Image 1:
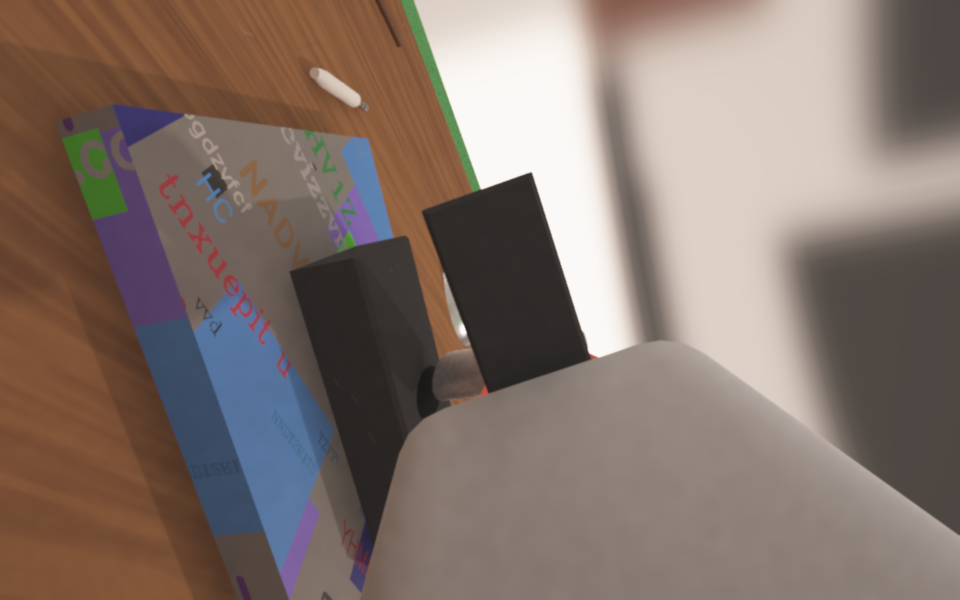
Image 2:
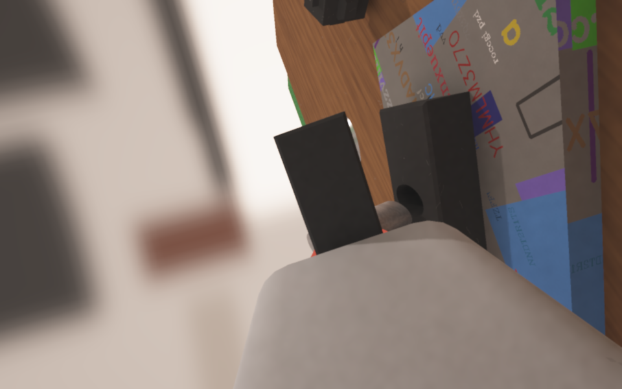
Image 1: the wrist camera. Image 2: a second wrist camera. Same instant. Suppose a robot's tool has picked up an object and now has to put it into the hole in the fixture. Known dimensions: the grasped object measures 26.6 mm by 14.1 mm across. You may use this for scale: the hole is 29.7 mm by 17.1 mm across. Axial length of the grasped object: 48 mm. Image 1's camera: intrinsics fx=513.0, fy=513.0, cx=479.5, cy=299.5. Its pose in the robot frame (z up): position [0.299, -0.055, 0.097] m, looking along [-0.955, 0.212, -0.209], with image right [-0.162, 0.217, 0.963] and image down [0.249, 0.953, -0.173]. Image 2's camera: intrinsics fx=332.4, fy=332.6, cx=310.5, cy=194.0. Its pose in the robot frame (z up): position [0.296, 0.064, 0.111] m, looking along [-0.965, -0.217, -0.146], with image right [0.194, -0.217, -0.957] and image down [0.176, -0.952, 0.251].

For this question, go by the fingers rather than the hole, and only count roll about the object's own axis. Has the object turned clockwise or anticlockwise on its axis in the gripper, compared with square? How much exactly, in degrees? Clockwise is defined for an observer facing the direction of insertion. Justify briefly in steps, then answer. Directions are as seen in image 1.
Across its tip, its midline runs from (441, 357) to (453, 392)
Square in the fingers, that would run from (442, 357) to (453, 392)
So it's rolled about 0°
Answer: 0 deg
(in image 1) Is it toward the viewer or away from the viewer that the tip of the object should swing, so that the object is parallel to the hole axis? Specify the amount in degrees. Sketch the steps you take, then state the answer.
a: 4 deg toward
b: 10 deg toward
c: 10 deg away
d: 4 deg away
If it were straight, the object would be seen about 73° from end-on
It's seen about 63° from end-on
Its rear end leans 73 - 63 = 10° toward the viewer, so its tip points away from the viewer
Answer: b
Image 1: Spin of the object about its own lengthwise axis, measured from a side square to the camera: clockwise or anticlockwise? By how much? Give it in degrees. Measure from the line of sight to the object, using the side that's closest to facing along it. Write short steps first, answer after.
Across its tip, its midline runs from (441, 357) to (453, 392)
Square to the camera, that would run from (445, 355) to (450, 395)
So it's rolled about 23° anticlockwise
Answer: 23 deg anticlockwise
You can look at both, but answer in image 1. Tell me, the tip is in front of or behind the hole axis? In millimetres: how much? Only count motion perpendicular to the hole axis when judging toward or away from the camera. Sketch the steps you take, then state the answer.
Image 1: tip at (447, 375), hole at (429, 391)
Image 2: tip at (396, 213), hole at (409, 200)
Let g be the gap along the axis, d the offset away from image 1's camera, and s the offset downward in image 1
s ≈ -4.8 mm
In image 1 it looks 7.1 mm out along the axis: 0.94 g + 0.33 d = 7.1
In image 2 it looks 5.1 mm across the axis (down is positive): -0.63 d - 0.77 s = 5.1
Solving: g = 8.3 mm, d = -2.2 mm
Answer: 2.2 mm in front
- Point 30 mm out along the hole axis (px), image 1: (511, 380)
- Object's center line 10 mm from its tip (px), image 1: (473, 371)
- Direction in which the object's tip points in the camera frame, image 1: [-0.91, 0.19, 0.37]
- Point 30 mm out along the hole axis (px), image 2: (356, 214)
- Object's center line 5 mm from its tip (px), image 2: (388, 216)
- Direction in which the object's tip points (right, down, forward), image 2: [0.90, -0.33, 0.28]
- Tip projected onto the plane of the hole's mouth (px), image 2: (410, 209)
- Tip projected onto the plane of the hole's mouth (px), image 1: (425, 378)
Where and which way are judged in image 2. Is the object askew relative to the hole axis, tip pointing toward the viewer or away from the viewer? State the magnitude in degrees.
7 deg away
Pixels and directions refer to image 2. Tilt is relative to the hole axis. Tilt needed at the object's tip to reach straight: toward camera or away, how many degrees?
Toward, 7°
